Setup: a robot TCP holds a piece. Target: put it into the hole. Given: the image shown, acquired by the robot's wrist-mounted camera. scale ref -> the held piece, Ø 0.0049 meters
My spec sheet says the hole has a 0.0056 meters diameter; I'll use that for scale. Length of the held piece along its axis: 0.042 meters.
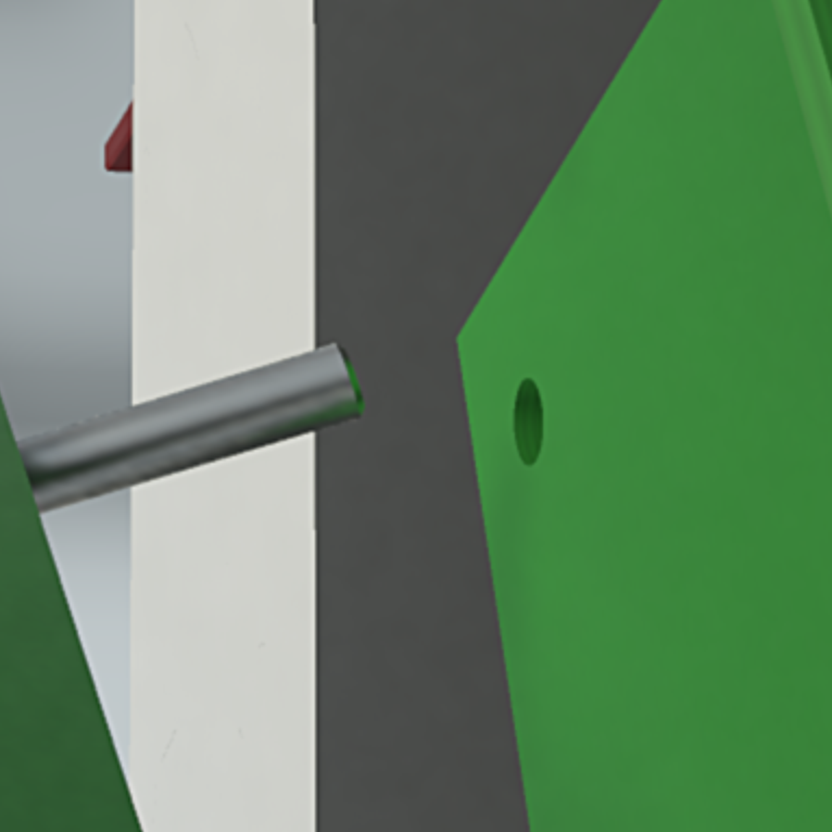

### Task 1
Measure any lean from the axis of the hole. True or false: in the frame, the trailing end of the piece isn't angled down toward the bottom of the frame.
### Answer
False

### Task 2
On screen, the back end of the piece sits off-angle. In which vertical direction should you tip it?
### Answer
Up

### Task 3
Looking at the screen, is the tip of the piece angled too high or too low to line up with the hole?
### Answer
Too high

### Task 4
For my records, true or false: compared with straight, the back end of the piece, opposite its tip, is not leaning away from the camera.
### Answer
False

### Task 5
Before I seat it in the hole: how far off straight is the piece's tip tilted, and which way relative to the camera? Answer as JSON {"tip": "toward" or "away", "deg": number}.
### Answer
{"tip": "toward", "deg": 10}

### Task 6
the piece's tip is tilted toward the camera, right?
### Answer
yes

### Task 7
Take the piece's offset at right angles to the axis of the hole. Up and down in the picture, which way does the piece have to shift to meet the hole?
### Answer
Down

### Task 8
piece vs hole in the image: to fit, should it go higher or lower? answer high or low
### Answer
low

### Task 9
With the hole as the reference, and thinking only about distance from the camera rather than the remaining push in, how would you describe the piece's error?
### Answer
Closer to the camera than the target

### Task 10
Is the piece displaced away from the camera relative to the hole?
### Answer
No
